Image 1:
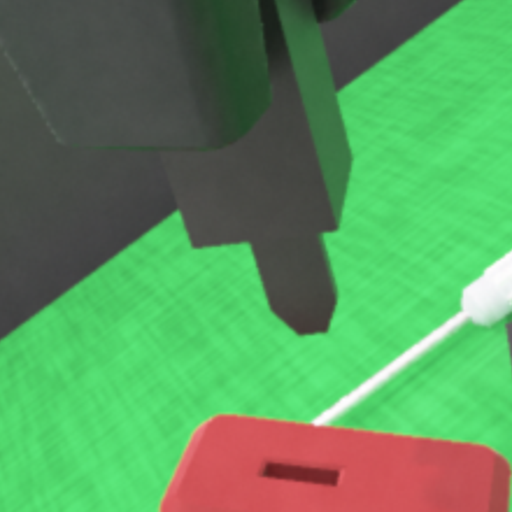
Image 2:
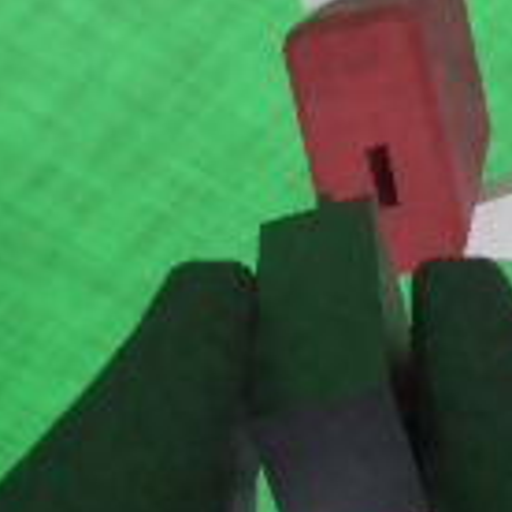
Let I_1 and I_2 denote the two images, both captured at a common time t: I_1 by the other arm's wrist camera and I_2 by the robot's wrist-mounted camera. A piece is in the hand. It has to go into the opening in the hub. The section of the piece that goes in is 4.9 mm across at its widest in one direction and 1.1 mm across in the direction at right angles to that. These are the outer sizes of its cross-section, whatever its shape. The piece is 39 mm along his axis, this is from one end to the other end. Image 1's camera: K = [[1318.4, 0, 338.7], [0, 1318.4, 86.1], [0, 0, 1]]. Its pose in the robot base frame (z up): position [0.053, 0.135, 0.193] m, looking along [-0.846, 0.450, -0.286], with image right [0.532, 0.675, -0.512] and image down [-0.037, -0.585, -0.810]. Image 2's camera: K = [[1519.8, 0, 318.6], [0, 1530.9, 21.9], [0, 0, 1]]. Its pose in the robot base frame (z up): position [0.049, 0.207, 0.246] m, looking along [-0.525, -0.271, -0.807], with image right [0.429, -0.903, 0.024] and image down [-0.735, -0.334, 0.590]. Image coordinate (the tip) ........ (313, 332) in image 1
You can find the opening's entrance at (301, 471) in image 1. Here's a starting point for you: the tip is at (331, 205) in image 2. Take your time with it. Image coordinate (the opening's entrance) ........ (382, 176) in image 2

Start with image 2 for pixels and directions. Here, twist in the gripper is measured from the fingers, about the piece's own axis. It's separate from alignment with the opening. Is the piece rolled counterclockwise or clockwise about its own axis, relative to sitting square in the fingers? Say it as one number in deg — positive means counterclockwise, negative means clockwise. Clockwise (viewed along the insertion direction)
16
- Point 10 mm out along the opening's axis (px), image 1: (299, 354)
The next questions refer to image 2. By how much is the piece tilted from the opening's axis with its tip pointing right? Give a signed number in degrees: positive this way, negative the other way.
-9
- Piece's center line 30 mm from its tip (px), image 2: (337, 393)
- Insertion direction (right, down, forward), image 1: [0.00, 0.92, 0.39]
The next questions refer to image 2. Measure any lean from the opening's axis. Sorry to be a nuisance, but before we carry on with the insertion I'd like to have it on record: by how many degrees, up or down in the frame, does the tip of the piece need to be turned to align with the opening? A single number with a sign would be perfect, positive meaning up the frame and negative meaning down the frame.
-10°
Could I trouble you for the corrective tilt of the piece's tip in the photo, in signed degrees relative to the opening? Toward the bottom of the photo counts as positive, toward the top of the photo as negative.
+10°
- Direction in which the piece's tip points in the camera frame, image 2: [-0.01, -0.29, 0.96]
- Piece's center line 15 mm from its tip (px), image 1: (261, 156)
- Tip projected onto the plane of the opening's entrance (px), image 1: (314, 443)
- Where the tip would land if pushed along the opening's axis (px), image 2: (347, 179)
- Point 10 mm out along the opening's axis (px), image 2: (369, 203)
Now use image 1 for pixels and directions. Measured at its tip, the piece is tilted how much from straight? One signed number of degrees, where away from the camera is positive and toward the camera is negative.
+4°
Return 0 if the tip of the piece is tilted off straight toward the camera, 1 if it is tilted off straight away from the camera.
1
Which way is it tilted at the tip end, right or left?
right
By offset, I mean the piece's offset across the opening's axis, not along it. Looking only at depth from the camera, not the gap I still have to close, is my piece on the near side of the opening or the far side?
It's on the far side.
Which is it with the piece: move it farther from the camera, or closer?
Move it closer to the camera, 3.1 mm.
